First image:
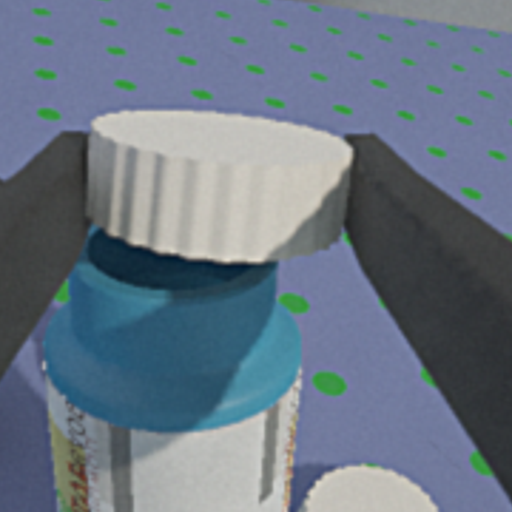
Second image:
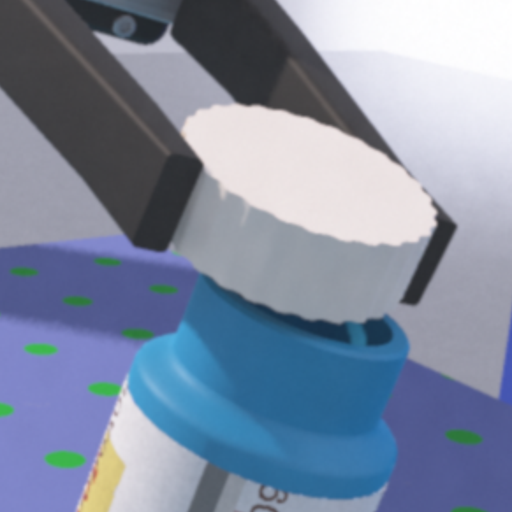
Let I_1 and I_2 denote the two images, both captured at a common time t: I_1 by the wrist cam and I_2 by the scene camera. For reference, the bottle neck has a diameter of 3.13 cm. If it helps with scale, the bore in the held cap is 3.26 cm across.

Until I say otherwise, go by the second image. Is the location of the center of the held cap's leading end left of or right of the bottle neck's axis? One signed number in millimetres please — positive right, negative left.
-6.6
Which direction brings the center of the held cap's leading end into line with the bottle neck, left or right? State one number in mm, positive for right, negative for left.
6.6
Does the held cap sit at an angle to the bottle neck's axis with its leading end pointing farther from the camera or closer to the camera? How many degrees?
Farther, 10.9°
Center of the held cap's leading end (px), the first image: [213, 218]
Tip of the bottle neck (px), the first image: [172, 246]
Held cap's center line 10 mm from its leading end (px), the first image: [221, 150]
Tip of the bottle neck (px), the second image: [307, 302]
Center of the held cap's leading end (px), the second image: [280, 245]
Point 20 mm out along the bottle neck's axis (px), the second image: [360, 173]
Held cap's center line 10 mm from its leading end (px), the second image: [305, 184]
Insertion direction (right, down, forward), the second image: [-0.34, 0.90, 0.26]
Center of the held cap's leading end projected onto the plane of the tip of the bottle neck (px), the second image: [263, 286]
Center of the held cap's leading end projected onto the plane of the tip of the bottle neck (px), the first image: [212, 257]
